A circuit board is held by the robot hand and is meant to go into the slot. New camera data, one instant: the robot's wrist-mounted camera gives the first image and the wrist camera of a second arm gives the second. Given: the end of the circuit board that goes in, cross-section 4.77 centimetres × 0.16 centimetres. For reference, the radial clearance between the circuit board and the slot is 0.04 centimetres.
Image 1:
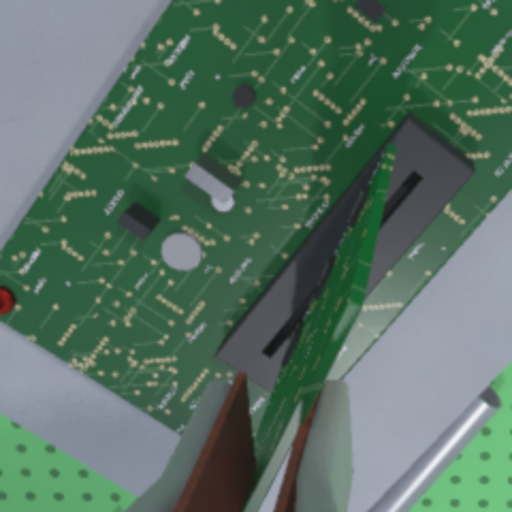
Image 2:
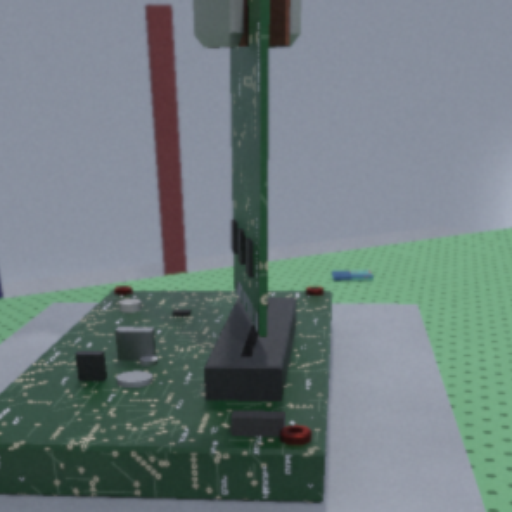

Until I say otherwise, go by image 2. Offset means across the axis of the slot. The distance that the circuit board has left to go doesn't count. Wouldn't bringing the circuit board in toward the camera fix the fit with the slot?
Yes
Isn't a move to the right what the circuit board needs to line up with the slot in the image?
Yes
